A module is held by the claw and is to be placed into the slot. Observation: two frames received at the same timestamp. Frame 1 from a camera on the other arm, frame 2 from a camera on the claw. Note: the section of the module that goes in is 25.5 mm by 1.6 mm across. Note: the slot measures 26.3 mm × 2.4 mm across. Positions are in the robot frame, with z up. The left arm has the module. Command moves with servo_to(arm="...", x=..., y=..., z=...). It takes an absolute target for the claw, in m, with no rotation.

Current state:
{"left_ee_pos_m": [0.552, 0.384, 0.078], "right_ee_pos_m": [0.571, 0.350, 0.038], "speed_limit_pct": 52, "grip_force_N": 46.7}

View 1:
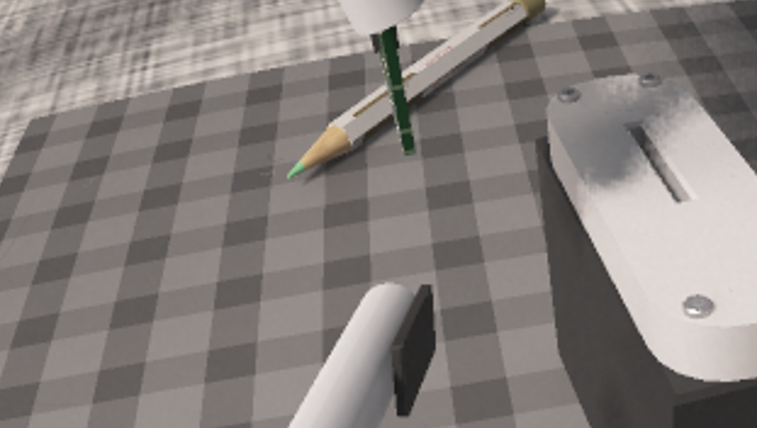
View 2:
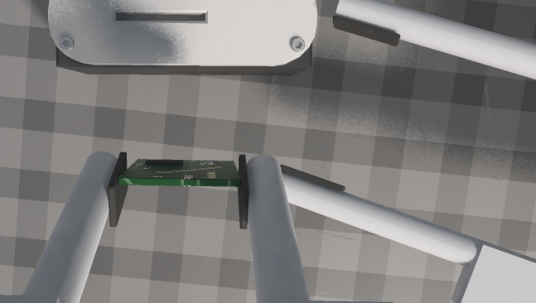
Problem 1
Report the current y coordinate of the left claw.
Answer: 0.384 m

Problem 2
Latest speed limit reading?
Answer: 52%
